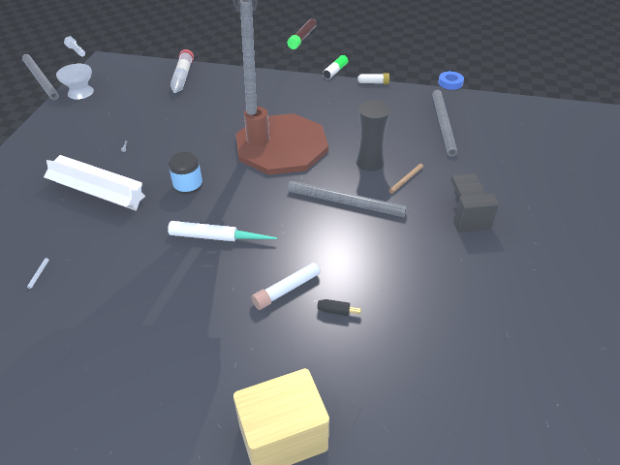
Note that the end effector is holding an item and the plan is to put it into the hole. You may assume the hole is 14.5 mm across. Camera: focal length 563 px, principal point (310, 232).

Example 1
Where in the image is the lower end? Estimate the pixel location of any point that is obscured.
(251, 111)
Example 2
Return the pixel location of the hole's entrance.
(255, 112)
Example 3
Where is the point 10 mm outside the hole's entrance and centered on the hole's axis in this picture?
(255, 105)
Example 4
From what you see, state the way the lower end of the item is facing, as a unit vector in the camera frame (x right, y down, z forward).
[-0.03, 0.70, 0.72]
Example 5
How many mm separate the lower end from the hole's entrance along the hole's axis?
1.6 mm
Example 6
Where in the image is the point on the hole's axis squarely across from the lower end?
(255, 111)
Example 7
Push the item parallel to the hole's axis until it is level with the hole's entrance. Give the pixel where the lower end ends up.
(251, 113)
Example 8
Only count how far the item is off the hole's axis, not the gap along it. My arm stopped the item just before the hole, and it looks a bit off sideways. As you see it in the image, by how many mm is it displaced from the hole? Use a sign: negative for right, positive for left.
+4.9 mm
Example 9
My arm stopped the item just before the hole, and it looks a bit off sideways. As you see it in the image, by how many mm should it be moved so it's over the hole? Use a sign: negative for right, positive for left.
-4.9 mm
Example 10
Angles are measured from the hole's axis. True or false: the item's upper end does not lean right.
false
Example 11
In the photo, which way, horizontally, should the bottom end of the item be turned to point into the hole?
Right
